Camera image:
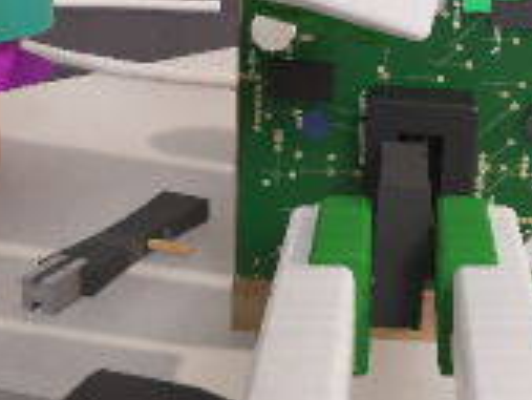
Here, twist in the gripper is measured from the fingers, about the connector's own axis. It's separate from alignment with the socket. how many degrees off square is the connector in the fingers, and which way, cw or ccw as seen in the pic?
4° cw
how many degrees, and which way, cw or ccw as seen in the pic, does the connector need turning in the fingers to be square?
4° ccw
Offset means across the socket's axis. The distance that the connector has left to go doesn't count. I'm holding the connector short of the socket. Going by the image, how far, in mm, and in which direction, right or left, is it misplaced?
3 mm, left
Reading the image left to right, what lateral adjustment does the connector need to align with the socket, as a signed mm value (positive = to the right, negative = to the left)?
+3 mm
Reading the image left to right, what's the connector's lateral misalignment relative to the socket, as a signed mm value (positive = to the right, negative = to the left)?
-3 mm
